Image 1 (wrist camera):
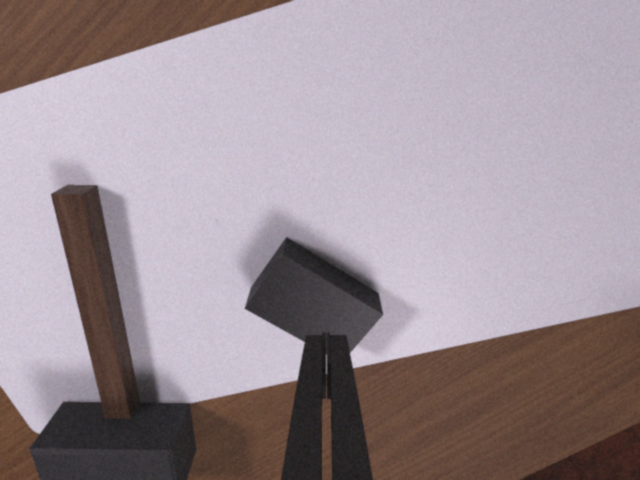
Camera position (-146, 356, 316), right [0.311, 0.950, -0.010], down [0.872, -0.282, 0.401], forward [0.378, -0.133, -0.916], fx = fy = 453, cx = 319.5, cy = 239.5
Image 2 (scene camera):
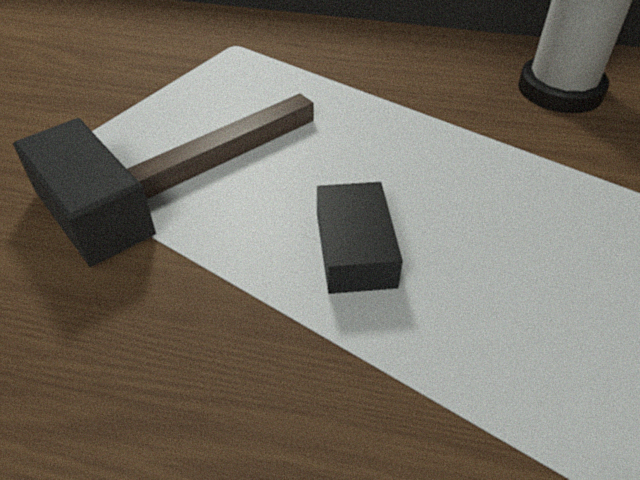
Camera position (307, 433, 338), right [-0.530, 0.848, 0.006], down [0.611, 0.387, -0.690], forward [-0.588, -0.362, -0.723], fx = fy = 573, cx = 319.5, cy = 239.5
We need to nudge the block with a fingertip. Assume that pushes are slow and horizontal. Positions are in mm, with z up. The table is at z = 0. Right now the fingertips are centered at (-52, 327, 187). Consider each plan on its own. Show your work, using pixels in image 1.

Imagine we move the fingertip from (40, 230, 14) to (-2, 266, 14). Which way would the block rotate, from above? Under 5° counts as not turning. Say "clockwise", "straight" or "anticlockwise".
Center of mass: (314, 300)
Path: (246, 334) to (269, 279)
Looking along the push, its line passes 38 mm left of the center of mass.
Pushing on the left turns it clockwise.
Answer: clockwise

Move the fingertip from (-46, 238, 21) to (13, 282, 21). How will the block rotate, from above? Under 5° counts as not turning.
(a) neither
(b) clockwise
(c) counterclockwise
Center of mass: (314, 300)
Path: (210, 242) to (295, 293)
Looking along the push, its line passes 1 mm right of the center of mass.
That leaves almost no lever to turn it.
Answer: a

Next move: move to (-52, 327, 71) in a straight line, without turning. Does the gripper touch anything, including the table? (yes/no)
Path of the gripper's tip: (326, 349) to (325, 225)
Height above the table: 187 mm to 71 mm
Nothing is in the way.
Answer: no

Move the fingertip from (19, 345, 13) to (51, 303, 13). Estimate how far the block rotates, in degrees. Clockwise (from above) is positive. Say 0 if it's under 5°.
Center of mass: (314, 300)
Path: (377, 273) to (337, 321)
Looking along the push, its line passes 27 mm left of the center of mass.
Pushing on the left turns it clockwise.
Answer: 40

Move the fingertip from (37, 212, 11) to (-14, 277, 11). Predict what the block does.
Center of mass: (314, 300)
Path: (224, 334) to (278, 259)
Looking along the push, its line passes 41 mm left of the center of mass.
Pushing on the left turns it clockwise.
Answer: It slides, and turns clockwise by about 40° (seen from above).

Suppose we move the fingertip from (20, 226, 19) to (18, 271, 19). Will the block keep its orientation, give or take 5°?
Center of mass: (314, 300)
Path: (231, 319) to (285, 302)
Looking along the push, its line passes 8 mm left of the center of mass.
Pushing on the left turns it clockwise.
Answer: No.
